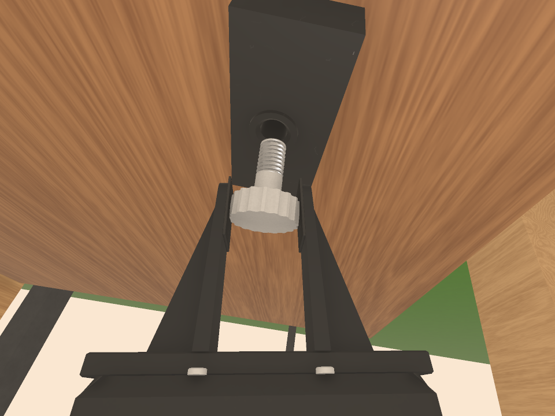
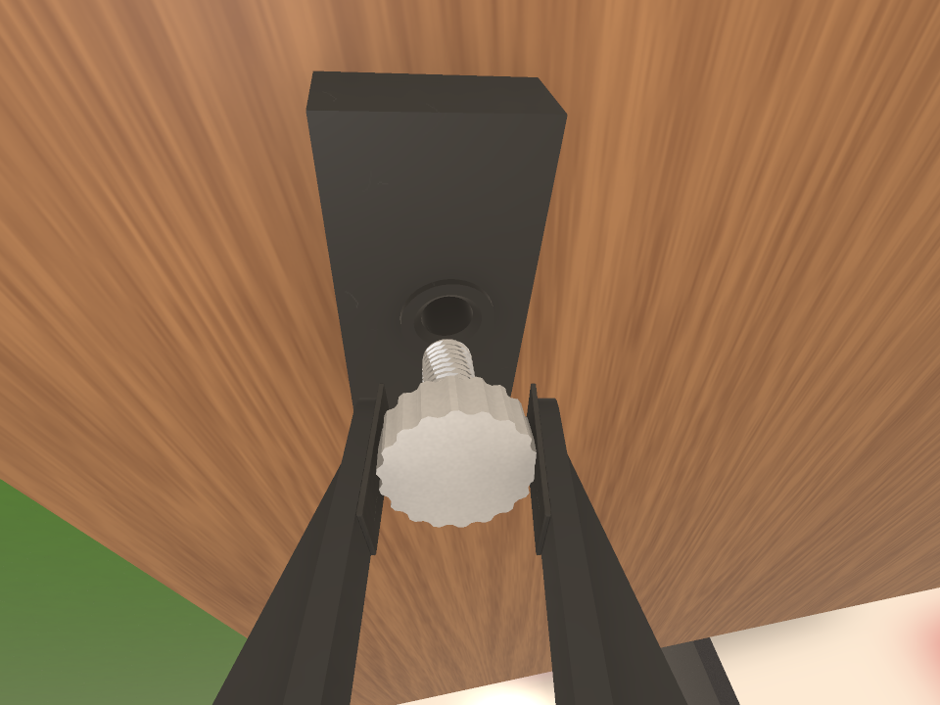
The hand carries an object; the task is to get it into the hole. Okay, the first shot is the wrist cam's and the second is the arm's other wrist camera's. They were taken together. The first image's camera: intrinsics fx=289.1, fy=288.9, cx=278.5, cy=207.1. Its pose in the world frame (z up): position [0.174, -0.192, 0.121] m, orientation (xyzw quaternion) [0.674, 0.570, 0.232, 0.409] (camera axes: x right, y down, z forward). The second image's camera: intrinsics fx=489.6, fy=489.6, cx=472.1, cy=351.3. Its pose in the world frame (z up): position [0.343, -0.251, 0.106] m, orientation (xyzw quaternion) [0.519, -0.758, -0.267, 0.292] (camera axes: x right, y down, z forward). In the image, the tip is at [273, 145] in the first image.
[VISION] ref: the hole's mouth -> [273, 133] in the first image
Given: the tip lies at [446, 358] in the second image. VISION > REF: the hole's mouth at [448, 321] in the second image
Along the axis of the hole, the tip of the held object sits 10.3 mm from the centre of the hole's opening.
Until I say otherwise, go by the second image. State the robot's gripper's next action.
Swing the object's tail end 2.1° right and 13.7° to the far side, pivoting on its tip. Move the object 2 mm right and 2 mm to the near side. Then guide it straight in.
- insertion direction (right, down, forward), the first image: [0.15, -0.82, 0.56]
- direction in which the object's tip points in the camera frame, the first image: [0.10, -0.93, 0.35]
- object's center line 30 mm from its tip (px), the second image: [456, 445]
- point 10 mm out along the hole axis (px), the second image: [453, 350]
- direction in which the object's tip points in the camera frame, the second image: [-0.10, -0.53, 0.84]
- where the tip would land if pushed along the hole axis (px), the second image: [441, 329]
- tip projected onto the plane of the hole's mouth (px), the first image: [276, 130]

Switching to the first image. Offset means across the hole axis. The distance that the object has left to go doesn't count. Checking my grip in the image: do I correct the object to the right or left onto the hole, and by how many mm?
Left, 1 mm

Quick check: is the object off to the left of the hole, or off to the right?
It's off to the right.
